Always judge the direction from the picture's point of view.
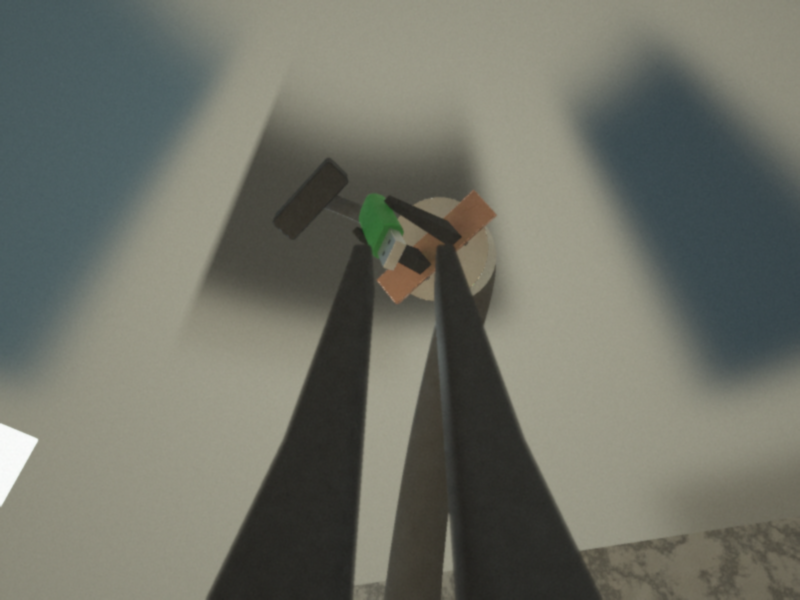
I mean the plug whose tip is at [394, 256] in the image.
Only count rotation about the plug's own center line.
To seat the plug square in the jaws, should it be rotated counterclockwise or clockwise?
clockwise
